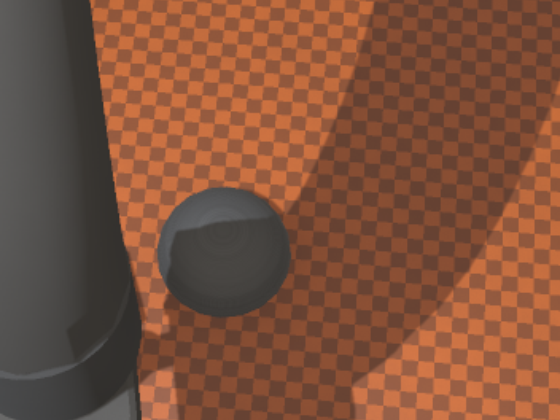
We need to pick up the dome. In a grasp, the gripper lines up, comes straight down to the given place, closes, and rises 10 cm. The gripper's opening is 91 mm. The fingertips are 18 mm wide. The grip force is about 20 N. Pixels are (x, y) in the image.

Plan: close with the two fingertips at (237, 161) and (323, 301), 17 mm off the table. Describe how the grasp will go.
It slips out as the fingers close.
